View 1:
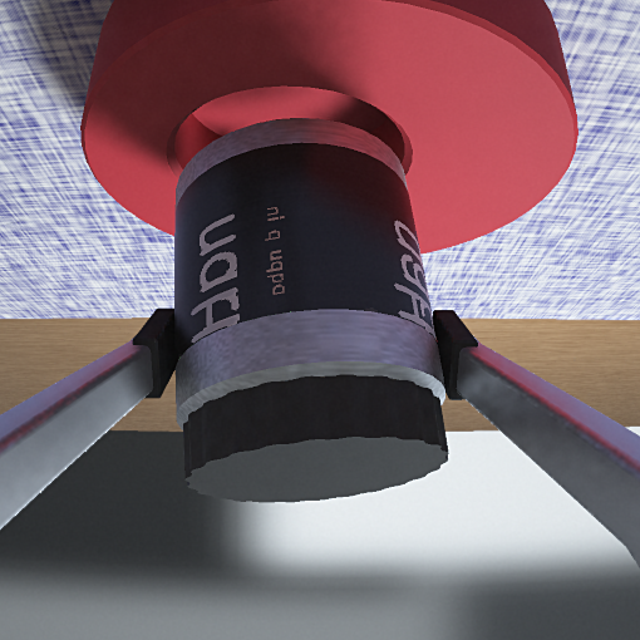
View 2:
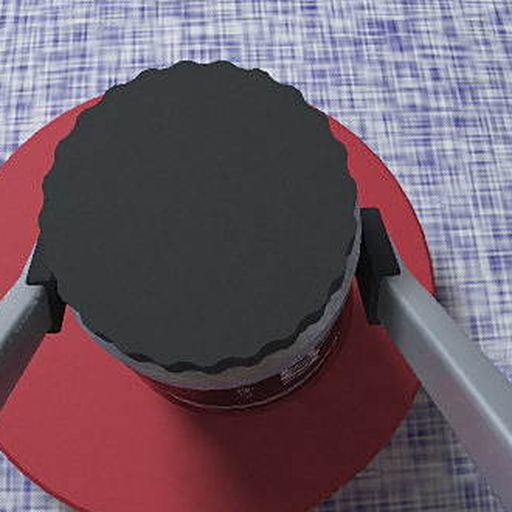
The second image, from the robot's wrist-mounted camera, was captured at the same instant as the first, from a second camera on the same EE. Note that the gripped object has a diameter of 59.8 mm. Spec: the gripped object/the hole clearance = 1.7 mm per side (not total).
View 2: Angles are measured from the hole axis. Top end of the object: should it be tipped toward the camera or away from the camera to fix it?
away

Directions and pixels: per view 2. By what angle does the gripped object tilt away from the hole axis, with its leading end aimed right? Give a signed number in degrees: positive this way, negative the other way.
+5

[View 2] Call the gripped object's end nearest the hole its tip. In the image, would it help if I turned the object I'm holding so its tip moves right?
No

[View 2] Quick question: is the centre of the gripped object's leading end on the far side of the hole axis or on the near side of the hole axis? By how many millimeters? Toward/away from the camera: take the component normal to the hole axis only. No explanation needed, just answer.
3 mm to the near side

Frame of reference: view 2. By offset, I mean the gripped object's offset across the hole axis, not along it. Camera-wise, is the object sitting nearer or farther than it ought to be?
nearer
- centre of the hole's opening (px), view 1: (289, 160)
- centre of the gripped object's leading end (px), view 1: (290, 190)
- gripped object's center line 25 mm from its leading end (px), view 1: (298, 272)
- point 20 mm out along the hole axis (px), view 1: (287, 226)
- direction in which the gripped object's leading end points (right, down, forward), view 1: [-0.10, -0.91, 0.40]
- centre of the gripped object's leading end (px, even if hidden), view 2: (229, 294)
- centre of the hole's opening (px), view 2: (231, 296)
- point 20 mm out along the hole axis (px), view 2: (231, 269)
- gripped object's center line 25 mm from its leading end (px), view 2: (220, 271)
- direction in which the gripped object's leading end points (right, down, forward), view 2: [0.09, 0.28, 0.95]
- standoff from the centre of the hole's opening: 11 mm
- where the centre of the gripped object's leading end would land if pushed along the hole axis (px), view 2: (229, 308)
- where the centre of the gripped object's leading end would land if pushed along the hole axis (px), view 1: (291, 154)
